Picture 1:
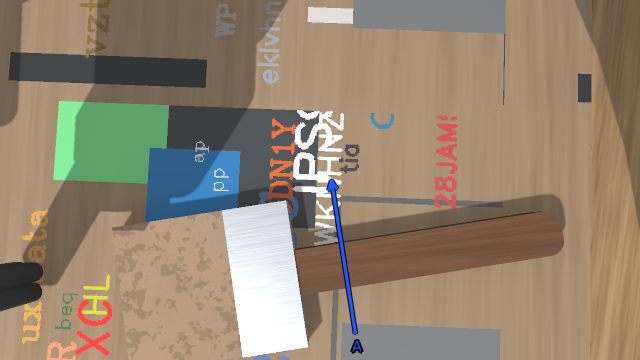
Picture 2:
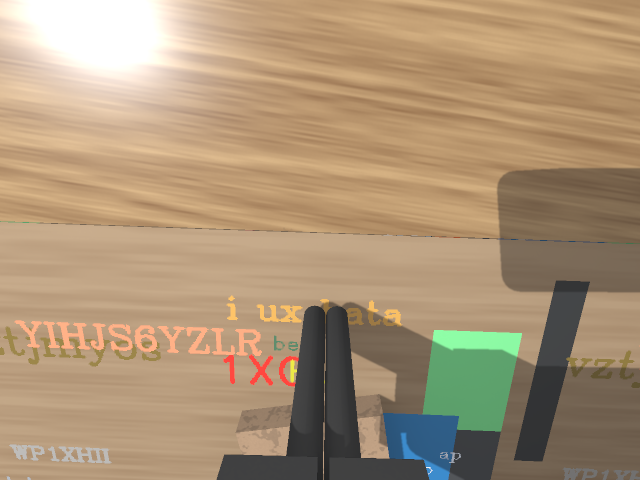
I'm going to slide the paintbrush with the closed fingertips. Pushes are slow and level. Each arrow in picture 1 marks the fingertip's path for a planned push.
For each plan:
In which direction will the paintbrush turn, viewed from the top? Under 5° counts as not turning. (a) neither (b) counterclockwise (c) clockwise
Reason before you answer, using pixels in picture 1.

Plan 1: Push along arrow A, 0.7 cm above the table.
Center of mass: (289, 272)
Path: (355, 333) to (331, 181)
Looking along the push, its line passes 2.3 cm right of the center of mass.
Pushing on the right turns it counterclockwise.
Answer: b
